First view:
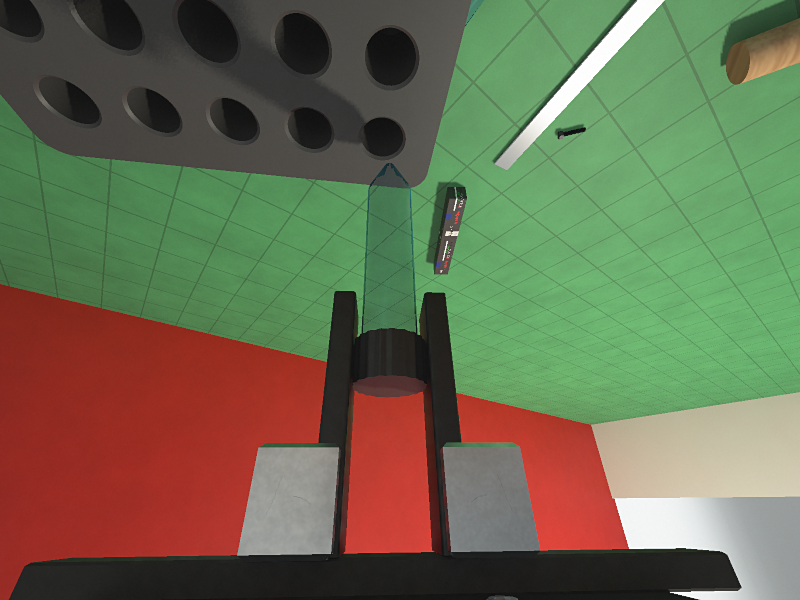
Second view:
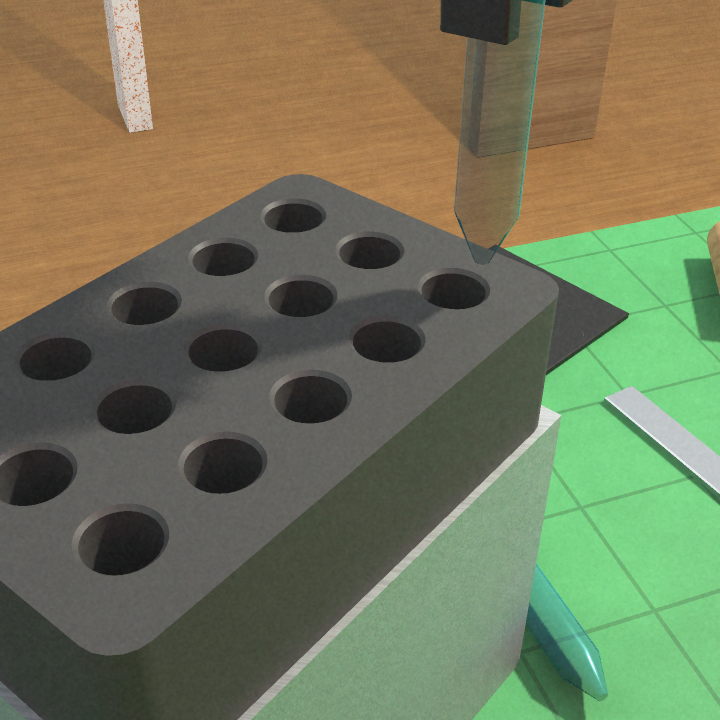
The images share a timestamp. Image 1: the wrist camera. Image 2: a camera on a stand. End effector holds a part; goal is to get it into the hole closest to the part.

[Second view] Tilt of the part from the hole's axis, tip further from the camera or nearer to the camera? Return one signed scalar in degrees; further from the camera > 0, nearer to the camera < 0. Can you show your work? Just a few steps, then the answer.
If it were straight, the part would be seen about 57° from end-on
It's seen about 57° from end-on
Its back end leans 57 - 57 = 0°
Final answer: 0
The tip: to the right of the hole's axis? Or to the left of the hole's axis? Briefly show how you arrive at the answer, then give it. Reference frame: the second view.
Tip at (481, 260), hole at (453, 288)
Gap along the axis ≈ 8.9 mm
Pushed straight in, it lands at (479, 289)
Its miss has a component of 25.1 px to the right
Scale that way ≈ 3.93 px/mm
Offset = 25.1 / 3.93 = 6.4 mm
Final answer: Right
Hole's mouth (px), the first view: (382, 139)
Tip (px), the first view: (389, 167)
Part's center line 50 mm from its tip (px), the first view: (389, 271)
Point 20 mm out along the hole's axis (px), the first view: (381, 173)
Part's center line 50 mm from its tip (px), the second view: (500, 70)
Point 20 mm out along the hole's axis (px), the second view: (459, 220)
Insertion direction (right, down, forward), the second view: [-0.01, 0.78, 0.63]
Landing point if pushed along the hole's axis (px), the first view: (389, 152)
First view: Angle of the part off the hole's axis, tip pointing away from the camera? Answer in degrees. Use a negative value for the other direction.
0
